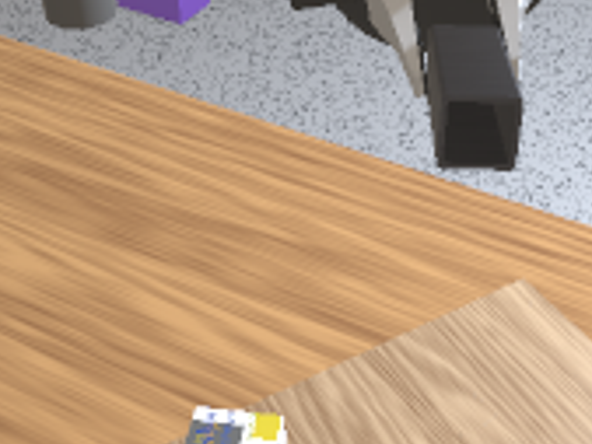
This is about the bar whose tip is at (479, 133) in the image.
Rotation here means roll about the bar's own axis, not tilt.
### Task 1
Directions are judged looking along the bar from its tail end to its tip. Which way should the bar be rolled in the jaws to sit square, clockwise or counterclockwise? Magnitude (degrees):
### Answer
Clockwise, 11°

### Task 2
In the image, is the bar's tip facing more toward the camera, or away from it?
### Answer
Toward
